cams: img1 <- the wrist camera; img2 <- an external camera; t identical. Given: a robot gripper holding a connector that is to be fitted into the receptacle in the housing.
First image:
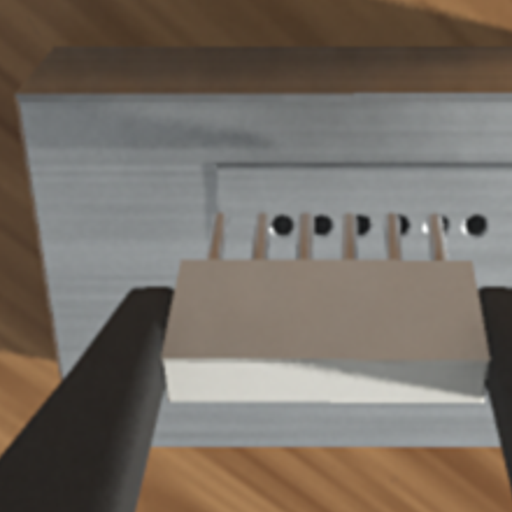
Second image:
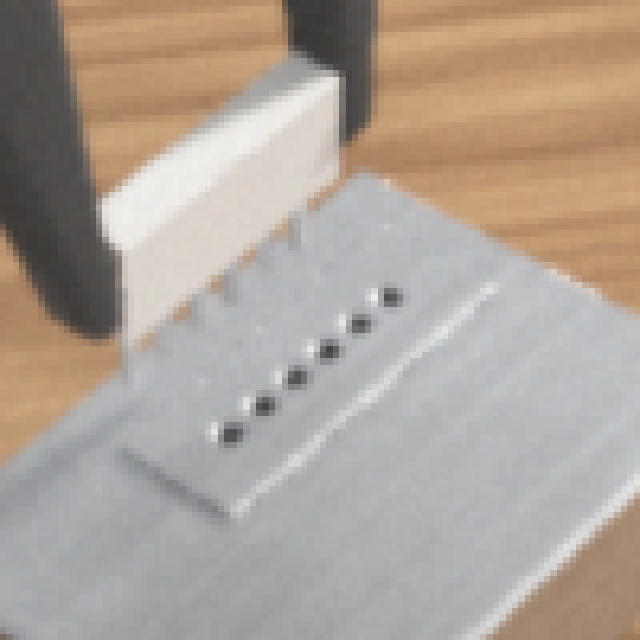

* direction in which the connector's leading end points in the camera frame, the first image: [0.01, -0.60, 0.80]
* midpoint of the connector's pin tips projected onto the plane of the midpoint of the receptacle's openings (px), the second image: (227, 376)
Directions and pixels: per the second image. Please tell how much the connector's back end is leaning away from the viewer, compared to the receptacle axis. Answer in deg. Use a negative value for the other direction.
-8
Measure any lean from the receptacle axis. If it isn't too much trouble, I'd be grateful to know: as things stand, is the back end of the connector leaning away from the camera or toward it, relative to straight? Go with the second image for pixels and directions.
Toward
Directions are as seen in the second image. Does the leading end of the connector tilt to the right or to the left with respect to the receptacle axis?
left
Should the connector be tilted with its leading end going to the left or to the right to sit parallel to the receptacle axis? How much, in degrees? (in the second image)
right, 6°
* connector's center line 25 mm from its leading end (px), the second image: (210, 154)
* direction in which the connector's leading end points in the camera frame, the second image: [-0.07, 0.58, 0.81]
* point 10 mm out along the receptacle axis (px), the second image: (299, 296)
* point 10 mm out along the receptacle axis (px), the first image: (383, 265)
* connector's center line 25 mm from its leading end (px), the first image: (325, 374)
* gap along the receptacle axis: 9.4 mm
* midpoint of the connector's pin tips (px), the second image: (214, 313)
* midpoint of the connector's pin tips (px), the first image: (327, 219)
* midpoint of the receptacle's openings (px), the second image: (310, 363)
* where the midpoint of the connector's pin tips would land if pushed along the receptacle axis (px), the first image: (327, 185)
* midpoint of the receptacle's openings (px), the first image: (379, 226)
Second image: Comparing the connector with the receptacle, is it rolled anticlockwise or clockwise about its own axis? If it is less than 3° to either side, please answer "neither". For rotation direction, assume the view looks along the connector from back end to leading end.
neither
